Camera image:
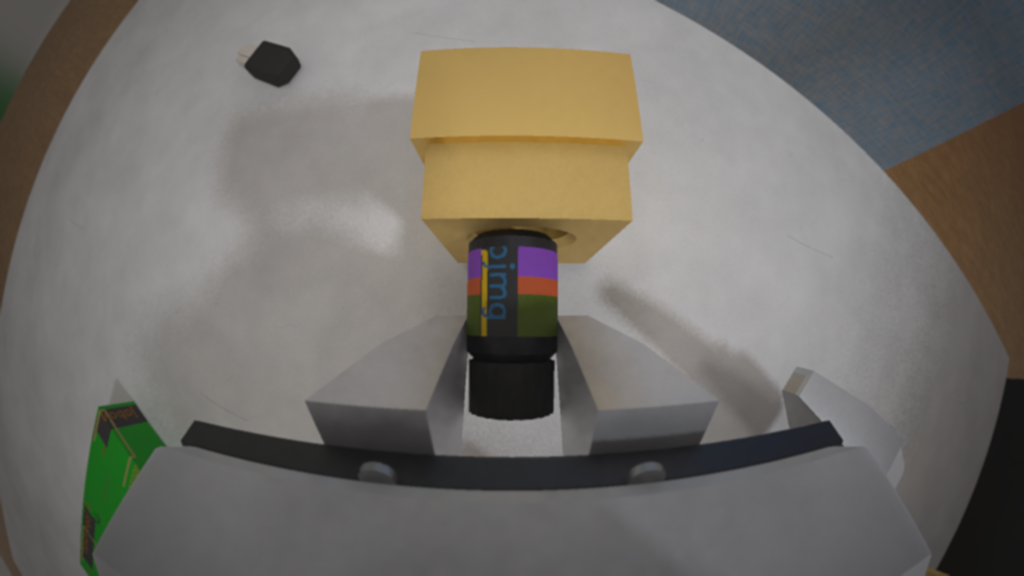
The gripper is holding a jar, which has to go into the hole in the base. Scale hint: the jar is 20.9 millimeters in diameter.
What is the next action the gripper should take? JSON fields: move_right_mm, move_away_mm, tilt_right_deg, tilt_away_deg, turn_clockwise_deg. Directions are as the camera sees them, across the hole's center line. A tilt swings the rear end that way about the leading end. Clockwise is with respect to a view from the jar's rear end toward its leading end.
{"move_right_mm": 2.0, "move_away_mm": 4.2, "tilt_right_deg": 0, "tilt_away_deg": 0, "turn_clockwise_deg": 0}
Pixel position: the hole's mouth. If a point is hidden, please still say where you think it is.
[521, 240]
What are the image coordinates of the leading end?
[513, 237]
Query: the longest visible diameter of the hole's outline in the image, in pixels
94 px
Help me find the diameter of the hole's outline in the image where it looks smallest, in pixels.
21 px
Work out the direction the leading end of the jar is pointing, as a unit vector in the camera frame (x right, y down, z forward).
[0.01, -1.00, 0.09]
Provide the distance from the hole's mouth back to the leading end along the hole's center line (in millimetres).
0.2 mm
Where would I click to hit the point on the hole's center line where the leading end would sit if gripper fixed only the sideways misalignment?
[521, 241]
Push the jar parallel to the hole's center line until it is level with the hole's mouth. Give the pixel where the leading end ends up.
[513, 236]
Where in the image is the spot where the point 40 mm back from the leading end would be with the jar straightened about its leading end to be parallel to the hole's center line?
[512, 408]
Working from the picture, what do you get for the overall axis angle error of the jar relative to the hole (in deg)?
0.5°
